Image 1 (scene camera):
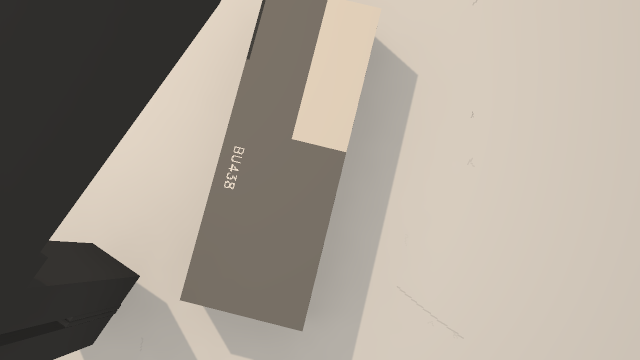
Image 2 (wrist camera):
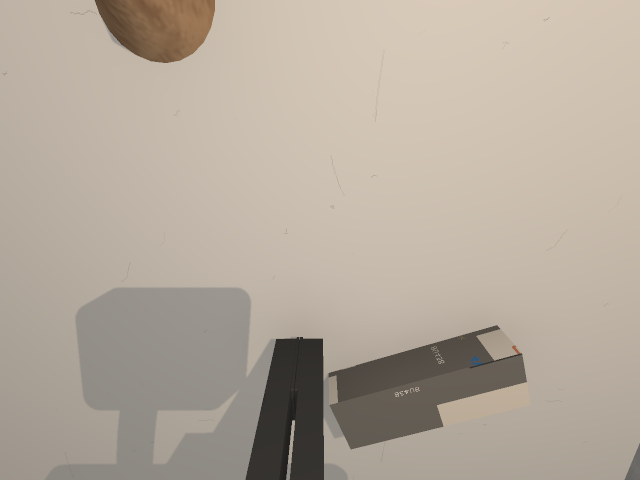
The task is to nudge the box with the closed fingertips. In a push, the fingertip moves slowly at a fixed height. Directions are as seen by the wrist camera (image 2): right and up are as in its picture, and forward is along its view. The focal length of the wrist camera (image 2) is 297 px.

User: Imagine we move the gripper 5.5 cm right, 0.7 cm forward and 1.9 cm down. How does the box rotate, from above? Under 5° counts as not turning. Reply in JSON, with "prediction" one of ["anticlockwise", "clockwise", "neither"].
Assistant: {"prediction": "anticlockwise"}

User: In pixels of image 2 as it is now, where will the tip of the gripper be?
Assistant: (396, 379)
